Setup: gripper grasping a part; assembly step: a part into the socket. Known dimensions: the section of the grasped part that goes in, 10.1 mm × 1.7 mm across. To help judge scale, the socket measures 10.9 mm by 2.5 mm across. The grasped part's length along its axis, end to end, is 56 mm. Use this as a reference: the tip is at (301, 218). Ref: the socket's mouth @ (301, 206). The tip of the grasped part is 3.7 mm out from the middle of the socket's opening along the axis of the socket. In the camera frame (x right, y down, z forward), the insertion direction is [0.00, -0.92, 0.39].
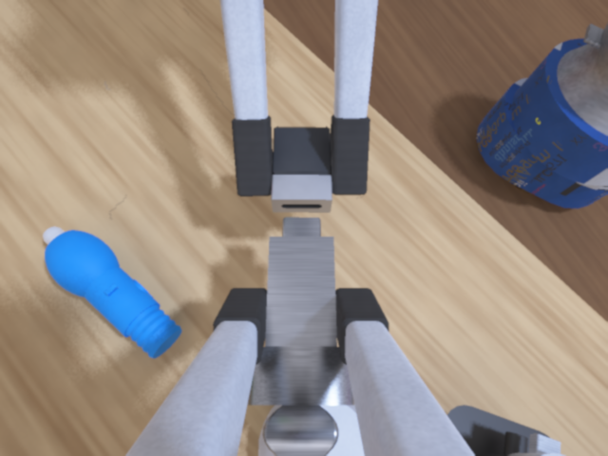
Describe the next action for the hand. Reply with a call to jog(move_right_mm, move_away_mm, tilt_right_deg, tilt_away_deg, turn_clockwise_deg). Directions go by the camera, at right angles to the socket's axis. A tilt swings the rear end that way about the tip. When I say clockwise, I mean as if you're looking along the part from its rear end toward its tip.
jog(0.0, 0.0, 0, 0, 0)
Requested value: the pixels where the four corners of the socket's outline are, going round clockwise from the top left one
(281, 204), (321, 204), (321, 208), (281, 208)
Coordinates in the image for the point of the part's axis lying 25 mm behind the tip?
(301, 312)
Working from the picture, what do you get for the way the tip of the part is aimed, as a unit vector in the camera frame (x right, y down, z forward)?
[0.00, -0.92, 0.39]
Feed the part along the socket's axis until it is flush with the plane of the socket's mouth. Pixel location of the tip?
(301, 206)
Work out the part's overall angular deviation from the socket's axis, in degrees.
0
